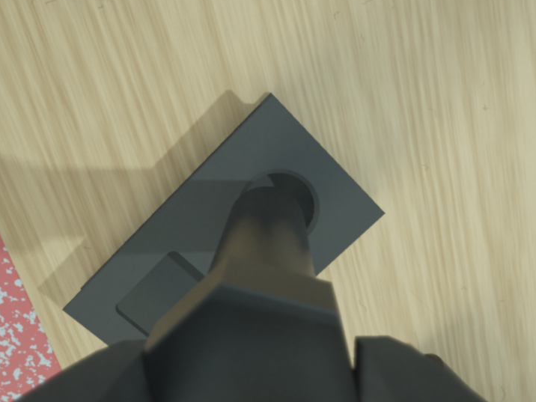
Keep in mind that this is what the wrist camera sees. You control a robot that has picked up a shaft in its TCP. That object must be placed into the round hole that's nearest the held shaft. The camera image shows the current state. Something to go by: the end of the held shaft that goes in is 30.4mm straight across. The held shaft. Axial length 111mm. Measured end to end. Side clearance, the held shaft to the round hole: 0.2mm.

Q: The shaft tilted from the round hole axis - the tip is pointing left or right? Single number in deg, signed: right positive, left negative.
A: 2
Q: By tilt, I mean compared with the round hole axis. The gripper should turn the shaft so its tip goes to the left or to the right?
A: So the tip goes to the left.
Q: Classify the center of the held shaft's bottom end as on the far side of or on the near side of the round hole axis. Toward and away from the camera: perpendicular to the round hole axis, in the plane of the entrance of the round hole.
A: far side
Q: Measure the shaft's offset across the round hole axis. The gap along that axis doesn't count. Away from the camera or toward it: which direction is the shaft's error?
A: Away from the camera.
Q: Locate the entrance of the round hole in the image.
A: (278, 209)
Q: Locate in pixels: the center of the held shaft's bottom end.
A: (266, 222)
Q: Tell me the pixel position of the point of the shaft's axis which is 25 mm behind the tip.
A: (265, 241)
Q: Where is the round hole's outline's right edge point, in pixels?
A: (315, 206)
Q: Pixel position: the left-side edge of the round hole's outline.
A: (242, 212)
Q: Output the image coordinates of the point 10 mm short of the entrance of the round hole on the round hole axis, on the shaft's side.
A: (279, 215)
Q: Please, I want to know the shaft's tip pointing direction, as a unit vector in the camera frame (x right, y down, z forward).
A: [-0.02, -0.30, 0.95]
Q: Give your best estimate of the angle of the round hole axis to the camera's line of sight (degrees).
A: 15
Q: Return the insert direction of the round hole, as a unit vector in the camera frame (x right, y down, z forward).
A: [-0.05, -0.30, 0.95]
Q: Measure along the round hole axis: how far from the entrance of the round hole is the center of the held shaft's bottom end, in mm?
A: Can't tell exactly from nearly end-on: probably 0 to 14 mm. A look from the side would settle it.
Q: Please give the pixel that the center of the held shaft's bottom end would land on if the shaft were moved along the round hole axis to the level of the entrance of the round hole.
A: (266, 215)
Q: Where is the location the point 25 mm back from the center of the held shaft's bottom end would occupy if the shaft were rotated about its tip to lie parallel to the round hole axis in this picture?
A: (267, 241)
